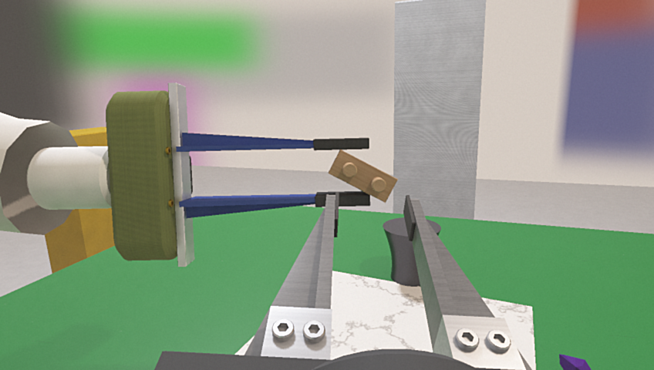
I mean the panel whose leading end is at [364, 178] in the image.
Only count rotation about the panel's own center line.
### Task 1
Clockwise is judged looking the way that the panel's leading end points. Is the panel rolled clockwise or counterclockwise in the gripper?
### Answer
counterclockwise

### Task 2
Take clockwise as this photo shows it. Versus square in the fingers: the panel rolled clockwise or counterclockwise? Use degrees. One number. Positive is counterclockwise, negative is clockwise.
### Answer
-28.7

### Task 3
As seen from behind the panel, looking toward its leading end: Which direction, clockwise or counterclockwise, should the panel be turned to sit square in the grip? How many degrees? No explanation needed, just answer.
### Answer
clockwise, 28.7°
